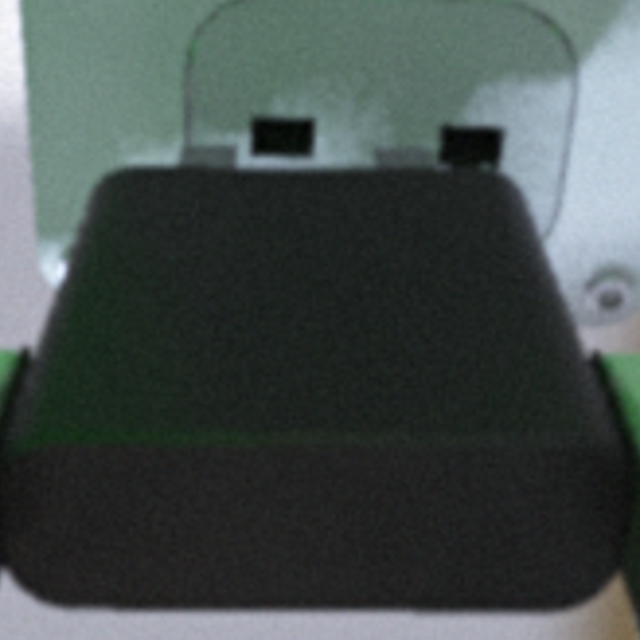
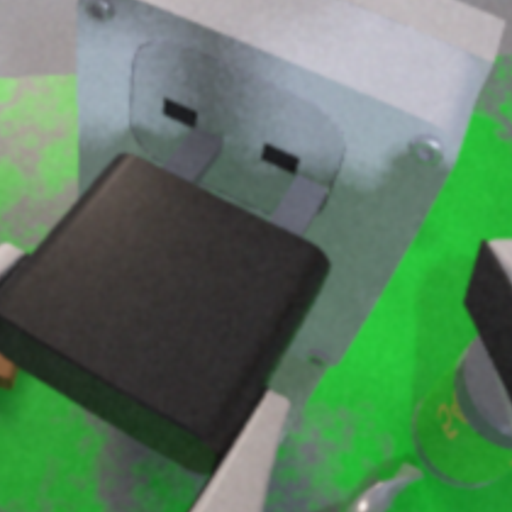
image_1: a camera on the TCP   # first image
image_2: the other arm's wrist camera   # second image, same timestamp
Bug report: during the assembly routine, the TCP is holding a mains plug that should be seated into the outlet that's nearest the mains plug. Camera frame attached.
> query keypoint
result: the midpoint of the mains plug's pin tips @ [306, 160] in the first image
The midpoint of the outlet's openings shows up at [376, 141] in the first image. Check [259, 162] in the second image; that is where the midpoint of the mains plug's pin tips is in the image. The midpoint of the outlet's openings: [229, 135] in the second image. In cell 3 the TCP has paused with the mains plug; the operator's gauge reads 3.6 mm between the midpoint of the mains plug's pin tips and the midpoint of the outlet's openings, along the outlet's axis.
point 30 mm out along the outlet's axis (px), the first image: [385, 283]
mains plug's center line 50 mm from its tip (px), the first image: [311, 468]
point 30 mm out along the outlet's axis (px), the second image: [154, 246]
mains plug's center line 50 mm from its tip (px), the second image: [115, 366]
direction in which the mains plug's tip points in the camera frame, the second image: [0.54, -0.59, 0.60]
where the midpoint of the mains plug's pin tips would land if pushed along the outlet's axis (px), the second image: [267, 149]
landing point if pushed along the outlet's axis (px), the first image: [307, 146]
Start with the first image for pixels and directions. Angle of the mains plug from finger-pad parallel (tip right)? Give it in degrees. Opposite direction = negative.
0
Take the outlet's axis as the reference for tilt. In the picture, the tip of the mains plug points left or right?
left
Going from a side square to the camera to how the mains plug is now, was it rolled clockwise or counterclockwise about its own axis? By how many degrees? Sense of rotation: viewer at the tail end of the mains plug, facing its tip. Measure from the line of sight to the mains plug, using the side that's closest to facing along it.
clockwise, 1°
